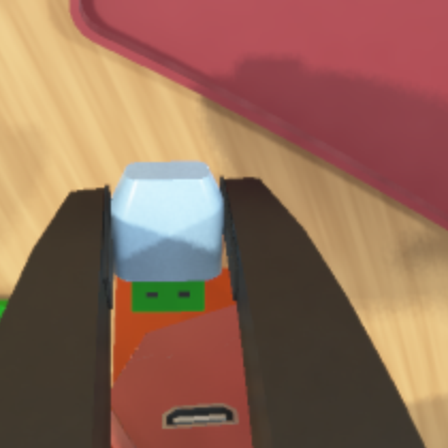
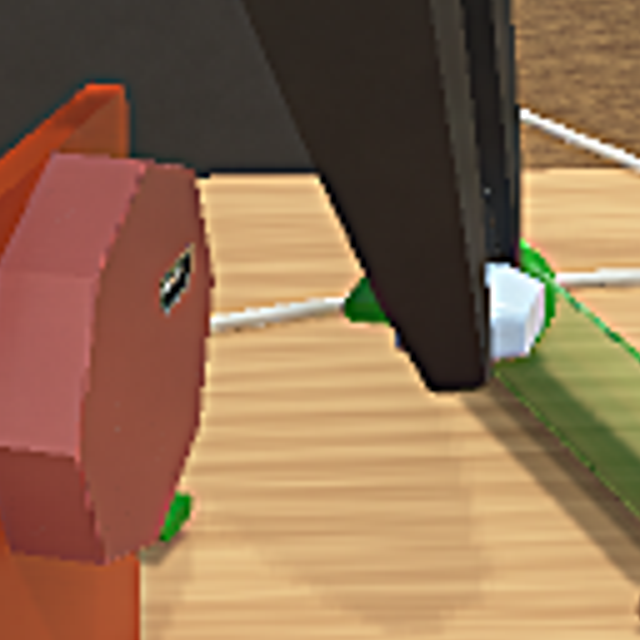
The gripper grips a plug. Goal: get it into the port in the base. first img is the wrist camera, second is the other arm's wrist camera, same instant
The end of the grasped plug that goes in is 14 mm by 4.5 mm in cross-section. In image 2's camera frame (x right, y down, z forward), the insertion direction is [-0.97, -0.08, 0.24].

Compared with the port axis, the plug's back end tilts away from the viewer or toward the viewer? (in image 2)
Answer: Toward
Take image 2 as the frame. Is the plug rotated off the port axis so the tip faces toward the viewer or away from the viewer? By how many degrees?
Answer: Away, 3°
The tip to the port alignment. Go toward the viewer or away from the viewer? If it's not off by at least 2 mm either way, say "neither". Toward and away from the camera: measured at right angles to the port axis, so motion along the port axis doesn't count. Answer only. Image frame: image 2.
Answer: Toward
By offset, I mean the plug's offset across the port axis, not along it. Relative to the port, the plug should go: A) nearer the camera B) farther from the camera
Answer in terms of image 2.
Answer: A
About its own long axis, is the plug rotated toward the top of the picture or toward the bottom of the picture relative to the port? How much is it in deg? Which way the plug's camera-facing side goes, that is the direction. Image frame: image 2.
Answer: 0°
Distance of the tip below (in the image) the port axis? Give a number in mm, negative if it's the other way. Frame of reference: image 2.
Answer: -1
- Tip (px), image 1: (167, 306)
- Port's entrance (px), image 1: (199, 415)
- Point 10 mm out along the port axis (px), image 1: (198, 380)
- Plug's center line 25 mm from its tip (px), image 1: (167, 191)
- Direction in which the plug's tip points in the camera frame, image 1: [0.05, 0.85, 0.53]
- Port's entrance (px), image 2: (176, 281)
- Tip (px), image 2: (355, 296)
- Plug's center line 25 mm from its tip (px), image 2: (509, 315)
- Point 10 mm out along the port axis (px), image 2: (236, 288)
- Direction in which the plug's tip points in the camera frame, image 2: [-0.95, -0.10, 0.30]
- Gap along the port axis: 28 mm
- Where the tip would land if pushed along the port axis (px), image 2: (186, 278)
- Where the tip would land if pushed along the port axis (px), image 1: (174, 412)
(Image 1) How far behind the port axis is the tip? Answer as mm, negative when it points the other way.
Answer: 2
